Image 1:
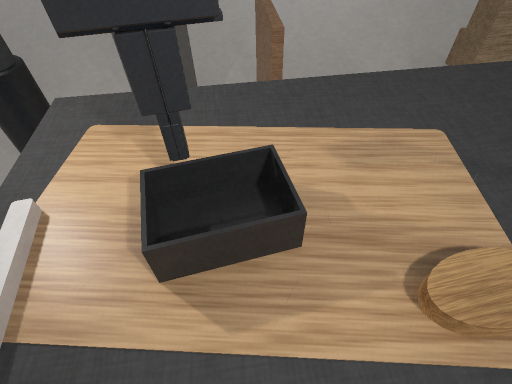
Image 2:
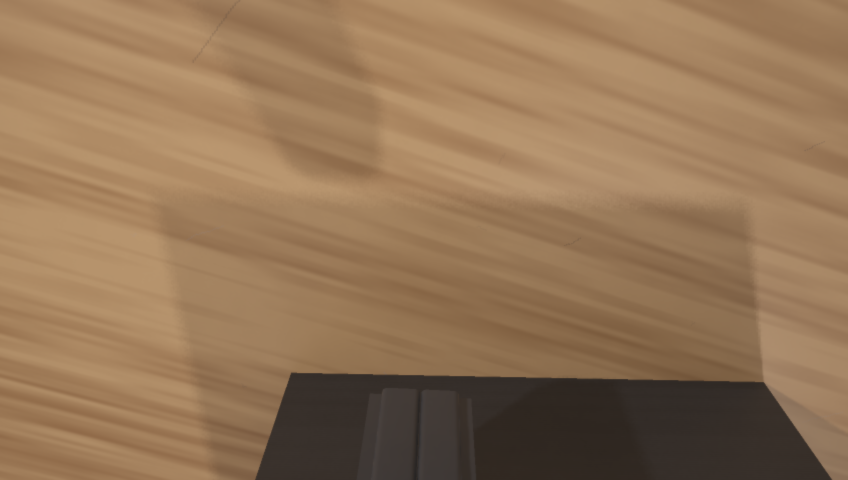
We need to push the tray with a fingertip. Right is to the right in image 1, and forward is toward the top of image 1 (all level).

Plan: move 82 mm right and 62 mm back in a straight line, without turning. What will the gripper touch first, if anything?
The tray
